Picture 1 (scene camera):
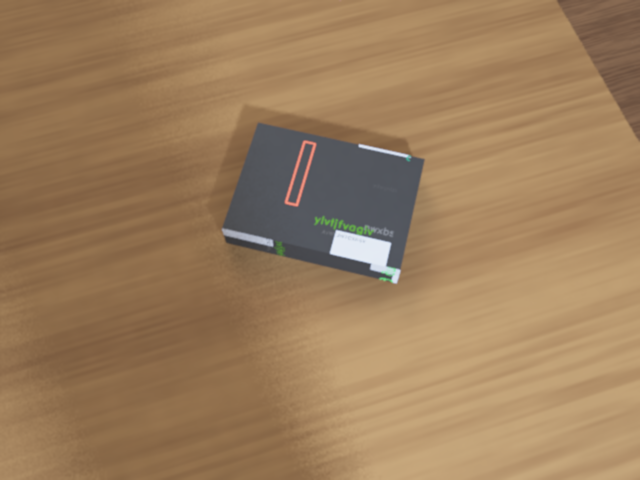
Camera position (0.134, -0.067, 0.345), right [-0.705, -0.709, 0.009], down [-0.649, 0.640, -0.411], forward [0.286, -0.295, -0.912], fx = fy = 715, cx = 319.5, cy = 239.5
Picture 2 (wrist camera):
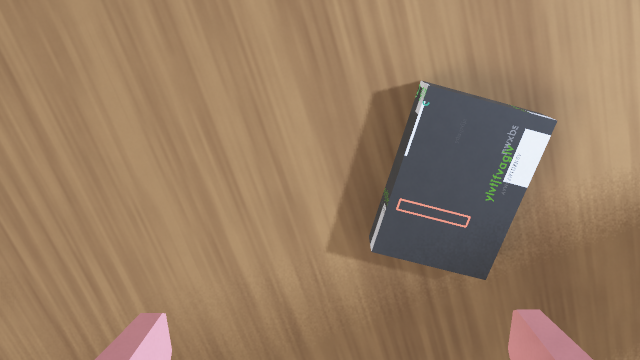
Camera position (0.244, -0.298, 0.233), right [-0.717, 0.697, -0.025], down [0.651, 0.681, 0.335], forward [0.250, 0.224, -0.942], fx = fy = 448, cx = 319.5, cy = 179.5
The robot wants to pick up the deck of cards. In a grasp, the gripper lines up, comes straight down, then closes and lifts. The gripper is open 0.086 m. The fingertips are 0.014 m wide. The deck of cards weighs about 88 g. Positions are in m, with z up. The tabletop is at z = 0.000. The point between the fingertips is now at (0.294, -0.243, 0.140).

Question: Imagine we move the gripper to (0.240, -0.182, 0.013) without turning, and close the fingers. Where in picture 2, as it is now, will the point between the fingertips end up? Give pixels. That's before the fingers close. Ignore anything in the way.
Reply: (491, 184)

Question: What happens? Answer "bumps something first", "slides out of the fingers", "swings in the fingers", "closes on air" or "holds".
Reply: bumps something first
